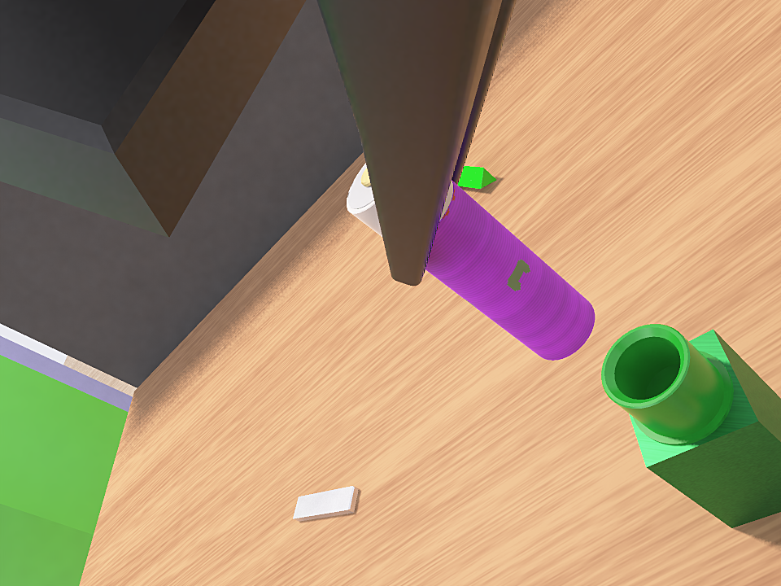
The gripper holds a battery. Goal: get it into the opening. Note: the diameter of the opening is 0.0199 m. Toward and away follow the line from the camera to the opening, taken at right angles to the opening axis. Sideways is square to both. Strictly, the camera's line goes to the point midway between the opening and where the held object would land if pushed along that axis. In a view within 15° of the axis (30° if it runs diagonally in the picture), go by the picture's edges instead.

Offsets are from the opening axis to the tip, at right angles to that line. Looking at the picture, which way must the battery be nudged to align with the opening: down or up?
Up

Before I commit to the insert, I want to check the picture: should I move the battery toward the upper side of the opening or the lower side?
Move it toward the upper side in the picture.

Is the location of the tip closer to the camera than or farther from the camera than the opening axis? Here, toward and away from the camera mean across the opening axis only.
closer

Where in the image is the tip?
(563, 328)

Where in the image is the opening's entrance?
(642, 364)

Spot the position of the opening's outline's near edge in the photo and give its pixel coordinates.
(665, 383)

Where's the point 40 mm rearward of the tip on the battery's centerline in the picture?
(457, 242)

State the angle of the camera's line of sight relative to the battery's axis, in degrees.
47°

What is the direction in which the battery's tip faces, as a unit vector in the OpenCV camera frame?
[0.71, 0.50, 0.49]

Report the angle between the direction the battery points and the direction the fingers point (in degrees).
49°

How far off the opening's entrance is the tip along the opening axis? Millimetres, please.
36 mm

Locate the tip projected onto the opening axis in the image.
(570, 301)

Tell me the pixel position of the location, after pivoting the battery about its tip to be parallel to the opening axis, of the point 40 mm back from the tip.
(457, 242)

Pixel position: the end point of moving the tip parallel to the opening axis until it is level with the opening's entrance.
(637, 389)
